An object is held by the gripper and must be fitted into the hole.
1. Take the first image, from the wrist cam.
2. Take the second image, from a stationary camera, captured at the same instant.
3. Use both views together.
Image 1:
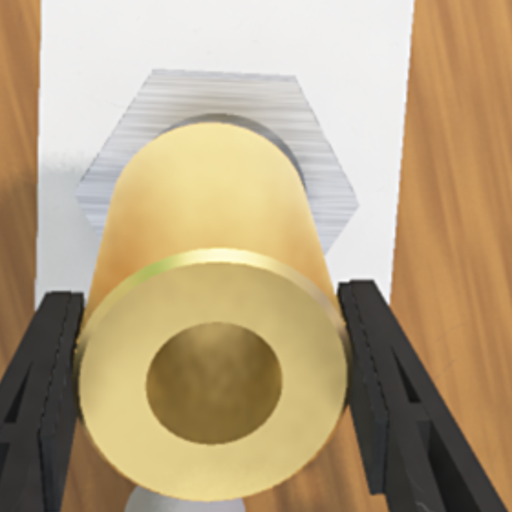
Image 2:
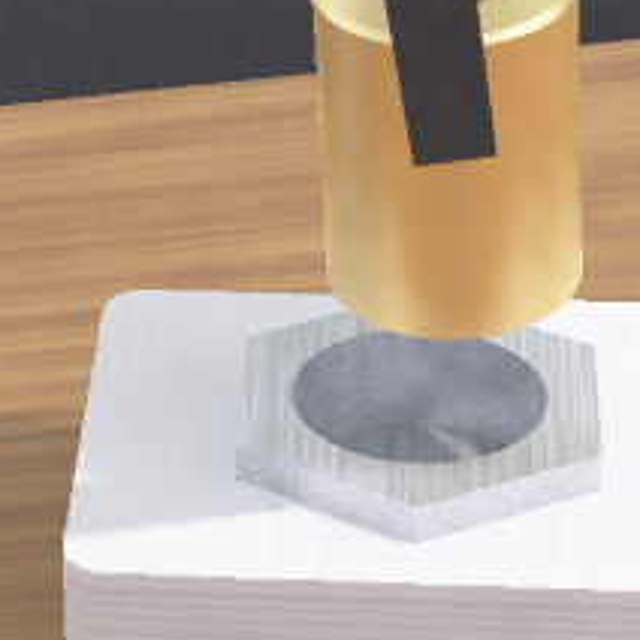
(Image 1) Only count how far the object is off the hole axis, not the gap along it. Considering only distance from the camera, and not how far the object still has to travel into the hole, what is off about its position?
It is too close to the camera
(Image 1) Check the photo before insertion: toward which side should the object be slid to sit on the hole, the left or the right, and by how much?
The right, 1 mm
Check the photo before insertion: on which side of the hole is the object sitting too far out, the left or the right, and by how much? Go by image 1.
The left, 1 mm
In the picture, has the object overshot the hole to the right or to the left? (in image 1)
It has overshot to the left.
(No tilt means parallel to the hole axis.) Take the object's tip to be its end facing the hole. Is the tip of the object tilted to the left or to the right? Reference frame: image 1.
The tip is tilted to the left.
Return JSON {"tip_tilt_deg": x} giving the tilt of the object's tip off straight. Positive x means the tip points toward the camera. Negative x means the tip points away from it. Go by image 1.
{"tip_tilt_deg": 2}
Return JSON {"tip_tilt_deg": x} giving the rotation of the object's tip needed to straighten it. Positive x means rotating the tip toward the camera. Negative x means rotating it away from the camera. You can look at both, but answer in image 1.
{"tip_tilt_deg": -2}
